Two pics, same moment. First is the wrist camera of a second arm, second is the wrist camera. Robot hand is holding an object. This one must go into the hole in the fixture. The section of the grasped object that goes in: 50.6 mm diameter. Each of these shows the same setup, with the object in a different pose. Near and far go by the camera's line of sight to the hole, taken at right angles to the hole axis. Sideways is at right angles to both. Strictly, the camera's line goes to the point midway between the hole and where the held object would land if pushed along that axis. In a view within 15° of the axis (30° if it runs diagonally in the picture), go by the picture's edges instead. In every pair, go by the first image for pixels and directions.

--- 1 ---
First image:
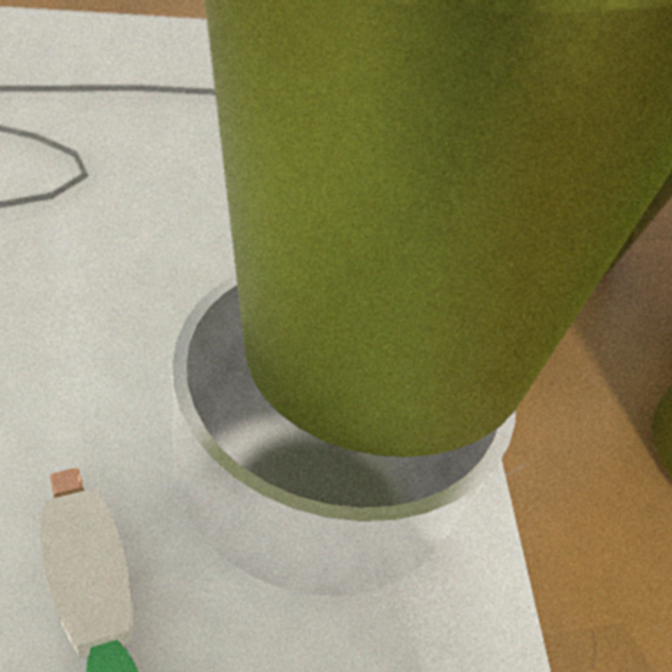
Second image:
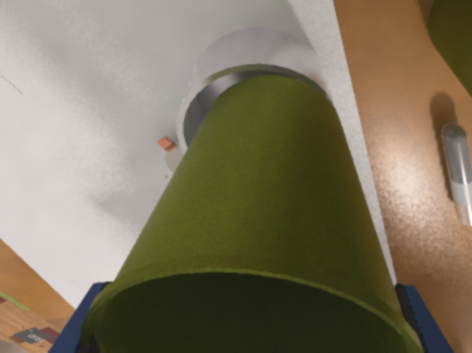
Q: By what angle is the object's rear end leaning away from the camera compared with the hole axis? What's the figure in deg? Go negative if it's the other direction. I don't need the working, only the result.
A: 1
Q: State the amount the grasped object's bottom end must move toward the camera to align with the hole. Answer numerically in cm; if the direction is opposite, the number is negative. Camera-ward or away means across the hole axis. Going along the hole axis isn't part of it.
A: 0.42
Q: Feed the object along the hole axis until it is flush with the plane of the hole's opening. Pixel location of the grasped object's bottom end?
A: [376, 362]

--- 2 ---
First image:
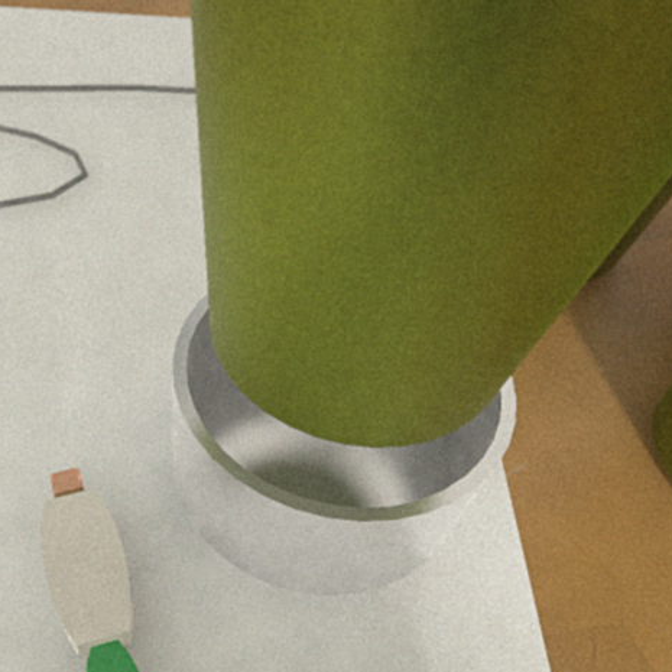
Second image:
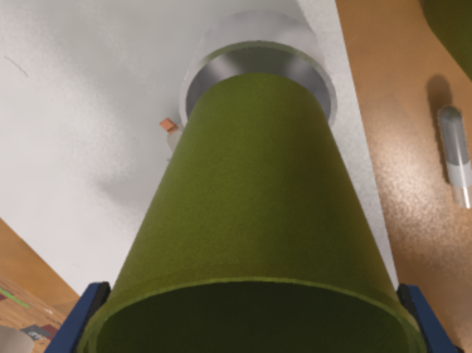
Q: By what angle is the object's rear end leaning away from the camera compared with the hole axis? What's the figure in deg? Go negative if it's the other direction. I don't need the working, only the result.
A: 0
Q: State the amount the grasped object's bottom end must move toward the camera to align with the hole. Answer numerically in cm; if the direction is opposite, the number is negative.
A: 0.00
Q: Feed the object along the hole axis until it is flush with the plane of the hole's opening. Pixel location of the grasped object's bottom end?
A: [342, 369]
